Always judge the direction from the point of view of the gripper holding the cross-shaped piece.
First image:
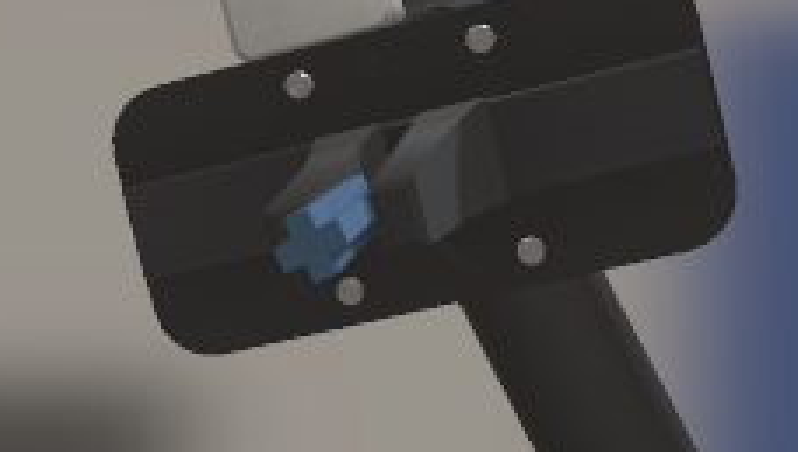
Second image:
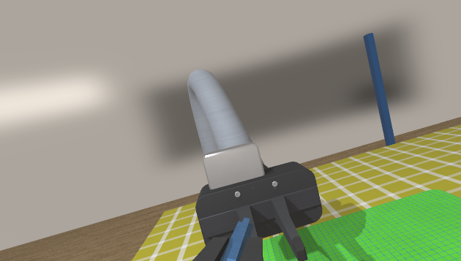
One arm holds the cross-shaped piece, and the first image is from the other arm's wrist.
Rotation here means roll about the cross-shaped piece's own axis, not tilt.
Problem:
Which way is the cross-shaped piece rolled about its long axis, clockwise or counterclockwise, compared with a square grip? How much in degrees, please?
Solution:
13 deg clockwise
